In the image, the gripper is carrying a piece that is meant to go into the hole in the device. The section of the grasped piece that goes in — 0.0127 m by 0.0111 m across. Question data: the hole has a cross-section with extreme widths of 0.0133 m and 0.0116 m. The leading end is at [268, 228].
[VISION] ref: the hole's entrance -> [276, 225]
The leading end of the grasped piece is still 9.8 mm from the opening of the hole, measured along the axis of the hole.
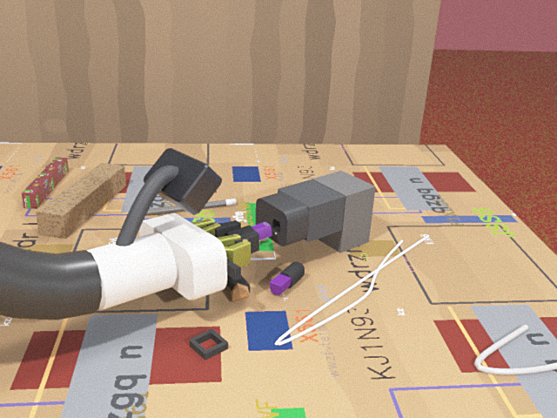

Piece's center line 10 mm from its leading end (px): [259, 231]
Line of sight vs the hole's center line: 55.9°
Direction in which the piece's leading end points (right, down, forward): [0.86, -0.28, 0.43]
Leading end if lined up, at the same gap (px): [268, 228]
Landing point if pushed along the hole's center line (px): [276, 225]
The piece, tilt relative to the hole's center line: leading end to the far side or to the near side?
Near side
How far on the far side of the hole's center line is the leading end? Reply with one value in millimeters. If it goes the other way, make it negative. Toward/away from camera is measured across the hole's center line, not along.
-0.1
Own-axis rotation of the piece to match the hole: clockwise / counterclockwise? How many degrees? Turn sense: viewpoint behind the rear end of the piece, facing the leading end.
Hard to tell from this view: probably between 20.0° clockwise and 12.0° counterclockwise. I'd look again from closer, or from another side.
